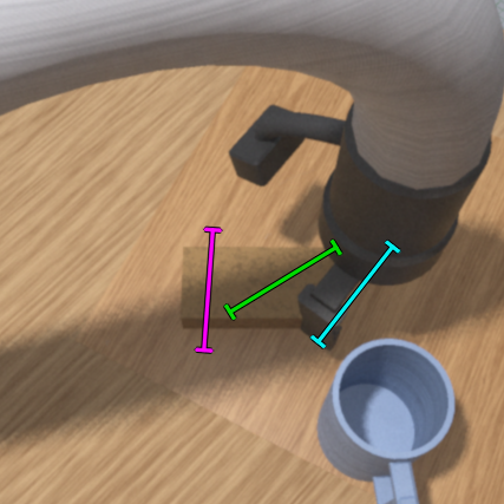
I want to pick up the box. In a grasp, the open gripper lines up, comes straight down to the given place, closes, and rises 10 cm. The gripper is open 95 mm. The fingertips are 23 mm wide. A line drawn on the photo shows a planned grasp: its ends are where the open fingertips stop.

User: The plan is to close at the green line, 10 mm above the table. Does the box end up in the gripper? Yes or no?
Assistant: No
